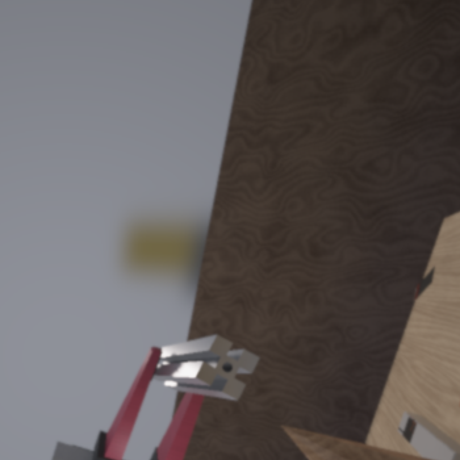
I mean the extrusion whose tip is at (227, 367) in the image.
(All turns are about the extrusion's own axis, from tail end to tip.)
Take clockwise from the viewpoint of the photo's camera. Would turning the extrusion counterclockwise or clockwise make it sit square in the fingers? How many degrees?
Counterclockwise, 12 degrees
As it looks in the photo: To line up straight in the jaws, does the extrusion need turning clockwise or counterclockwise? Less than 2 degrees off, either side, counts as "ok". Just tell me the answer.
Counterclockwise
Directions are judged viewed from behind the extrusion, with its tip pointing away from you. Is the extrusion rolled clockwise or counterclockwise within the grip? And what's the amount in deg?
Counterclockwise, 12 degrees
